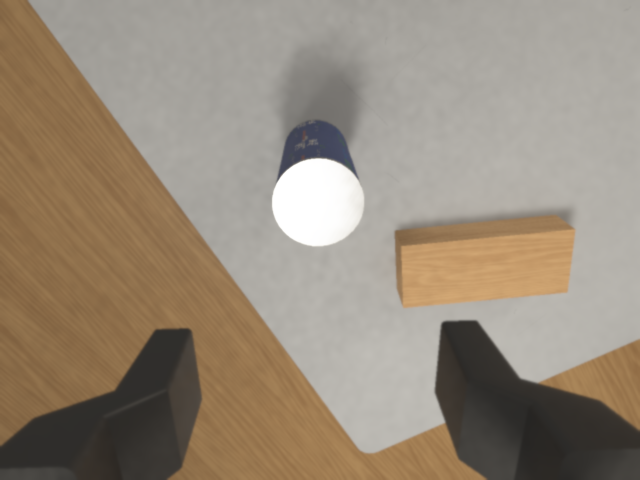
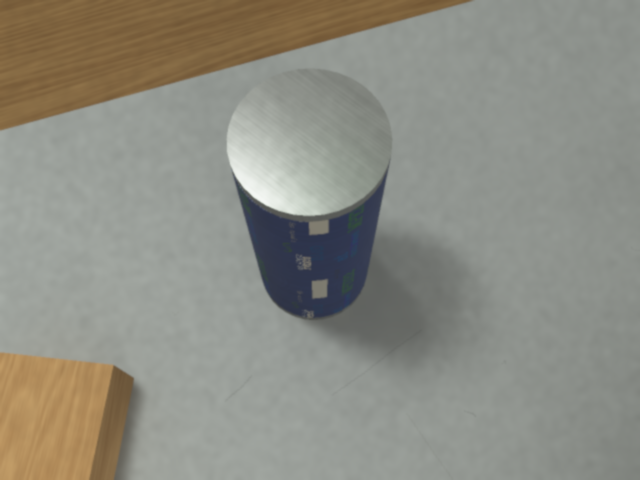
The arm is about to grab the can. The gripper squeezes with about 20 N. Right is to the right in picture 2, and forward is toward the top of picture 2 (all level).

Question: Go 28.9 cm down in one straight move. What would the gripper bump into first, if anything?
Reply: The can
